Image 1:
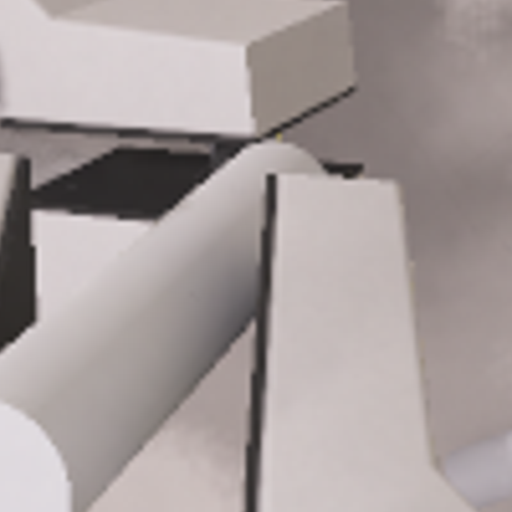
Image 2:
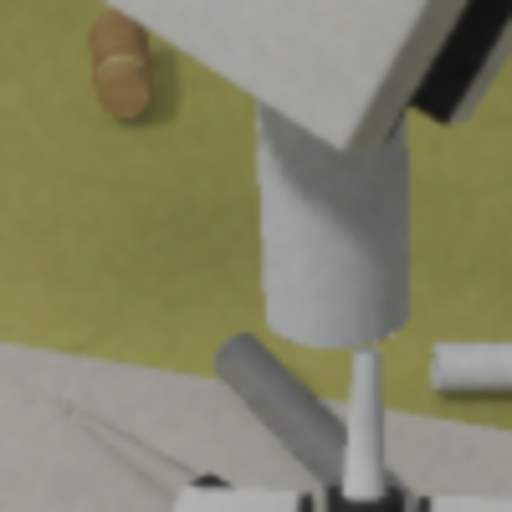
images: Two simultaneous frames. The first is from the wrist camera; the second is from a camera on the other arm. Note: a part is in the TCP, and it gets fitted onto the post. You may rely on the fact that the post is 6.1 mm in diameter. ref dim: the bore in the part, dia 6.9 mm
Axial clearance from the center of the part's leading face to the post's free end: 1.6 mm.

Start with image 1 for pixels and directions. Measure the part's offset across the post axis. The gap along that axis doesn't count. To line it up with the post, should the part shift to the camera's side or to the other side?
the other side
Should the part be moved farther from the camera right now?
Yes
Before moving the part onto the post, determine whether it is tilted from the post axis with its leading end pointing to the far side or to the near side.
near side
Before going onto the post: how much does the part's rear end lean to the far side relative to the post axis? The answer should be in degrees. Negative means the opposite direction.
2.4
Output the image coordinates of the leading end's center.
x=278, y=199
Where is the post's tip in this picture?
x=234, y=226
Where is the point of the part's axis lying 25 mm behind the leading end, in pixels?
x=170, y=305
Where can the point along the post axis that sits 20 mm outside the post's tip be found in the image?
x=223, y=312
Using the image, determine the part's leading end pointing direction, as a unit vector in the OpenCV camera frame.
[0.32, -0.11, 0.94]
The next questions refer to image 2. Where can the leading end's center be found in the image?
x=338, y=317
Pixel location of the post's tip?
x=367, y=351
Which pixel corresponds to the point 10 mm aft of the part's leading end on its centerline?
x=334, y=189
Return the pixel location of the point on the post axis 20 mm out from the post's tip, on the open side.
x=374, y=64
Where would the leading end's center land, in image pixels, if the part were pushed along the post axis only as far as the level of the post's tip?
x=337, y=338
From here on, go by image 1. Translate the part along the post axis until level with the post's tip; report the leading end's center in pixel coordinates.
x=279, y=193
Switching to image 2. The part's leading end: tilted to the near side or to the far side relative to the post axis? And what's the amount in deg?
17.1° to the far side
